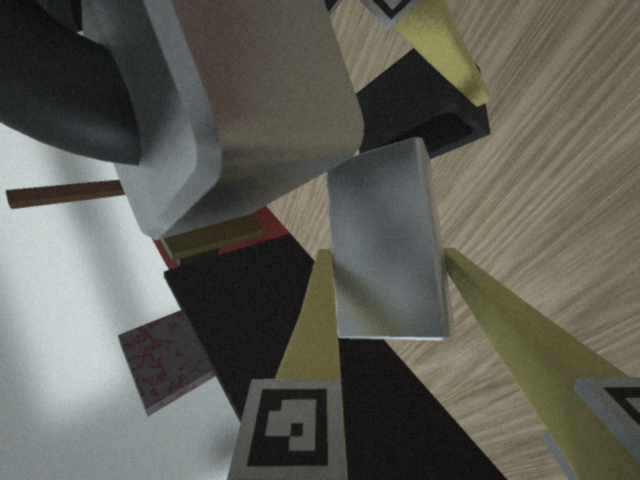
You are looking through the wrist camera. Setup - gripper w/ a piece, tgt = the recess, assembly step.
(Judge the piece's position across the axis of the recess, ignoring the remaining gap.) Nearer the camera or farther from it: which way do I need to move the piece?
Farther from it.

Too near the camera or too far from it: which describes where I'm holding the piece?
Too near the camera.

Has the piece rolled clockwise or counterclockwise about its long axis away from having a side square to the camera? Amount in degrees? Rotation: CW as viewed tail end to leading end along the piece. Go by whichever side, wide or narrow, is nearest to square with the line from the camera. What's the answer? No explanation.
14° counterclockwise

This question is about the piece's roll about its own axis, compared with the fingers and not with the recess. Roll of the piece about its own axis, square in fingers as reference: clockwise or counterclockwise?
Counterclockwise

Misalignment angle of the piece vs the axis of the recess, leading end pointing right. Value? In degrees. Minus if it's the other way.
-1

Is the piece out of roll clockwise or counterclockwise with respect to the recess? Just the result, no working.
Clockwise

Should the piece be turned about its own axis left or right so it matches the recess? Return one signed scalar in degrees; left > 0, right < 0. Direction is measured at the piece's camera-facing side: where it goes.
22

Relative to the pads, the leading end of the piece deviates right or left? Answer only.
Left

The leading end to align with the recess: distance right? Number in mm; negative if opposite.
19.7

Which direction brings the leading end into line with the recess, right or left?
Right

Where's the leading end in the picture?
(378, 163)

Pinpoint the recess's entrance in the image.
(421, 145)

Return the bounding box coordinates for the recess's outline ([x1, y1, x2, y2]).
[370, 112, 478, 168]

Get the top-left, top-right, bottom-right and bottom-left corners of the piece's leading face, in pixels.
(325, 164), (419, 135), (428, 162), (348, 183)

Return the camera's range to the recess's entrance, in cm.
15.7 cm

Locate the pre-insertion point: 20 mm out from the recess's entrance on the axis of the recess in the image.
(425, 182)

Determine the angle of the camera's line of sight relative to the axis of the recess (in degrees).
63

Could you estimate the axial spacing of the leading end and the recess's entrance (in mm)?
19.2

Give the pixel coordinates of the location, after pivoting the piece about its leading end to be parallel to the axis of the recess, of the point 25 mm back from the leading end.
(382, 220)

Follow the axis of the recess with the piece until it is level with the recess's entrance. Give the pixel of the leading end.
(374, 122)
